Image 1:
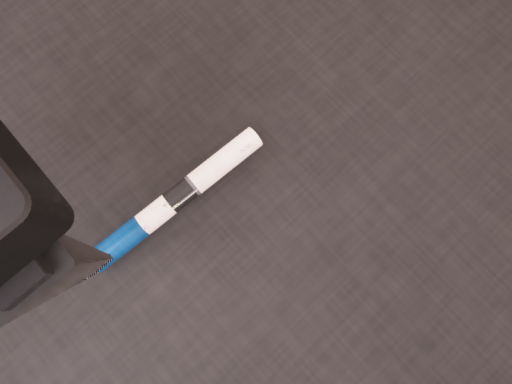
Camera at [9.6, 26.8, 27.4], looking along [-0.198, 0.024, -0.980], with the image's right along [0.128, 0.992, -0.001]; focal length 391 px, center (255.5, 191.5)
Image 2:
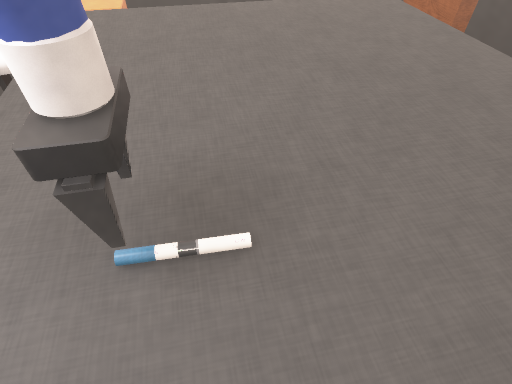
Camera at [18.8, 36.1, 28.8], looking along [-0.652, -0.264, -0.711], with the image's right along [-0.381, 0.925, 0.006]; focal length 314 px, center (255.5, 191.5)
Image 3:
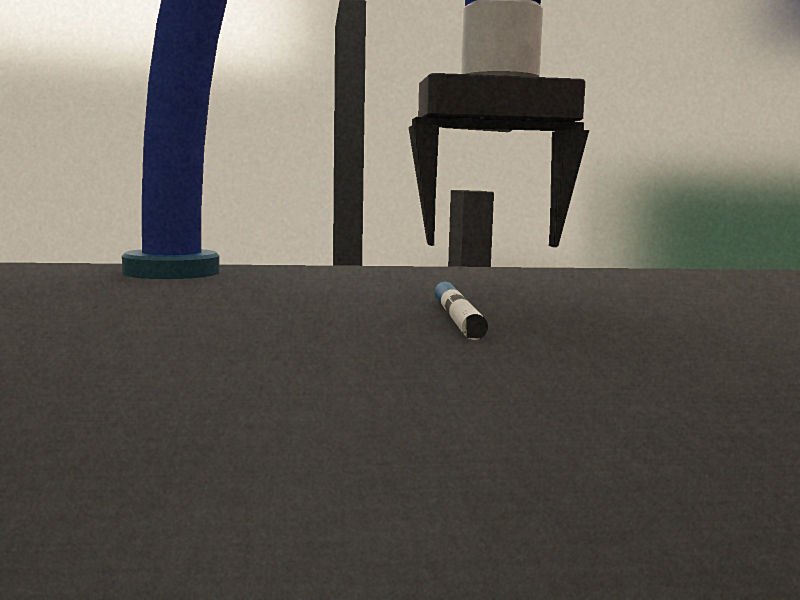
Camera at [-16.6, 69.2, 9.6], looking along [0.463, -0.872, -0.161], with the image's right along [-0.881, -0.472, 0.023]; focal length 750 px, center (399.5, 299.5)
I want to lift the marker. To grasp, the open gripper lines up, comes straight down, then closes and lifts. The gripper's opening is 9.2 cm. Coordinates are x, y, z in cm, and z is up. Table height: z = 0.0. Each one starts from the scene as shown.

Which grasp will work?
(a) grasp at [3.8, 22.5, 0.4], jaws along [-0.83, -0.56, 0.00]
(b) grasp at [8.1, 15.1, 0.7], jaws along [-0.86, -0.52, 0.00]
(a)
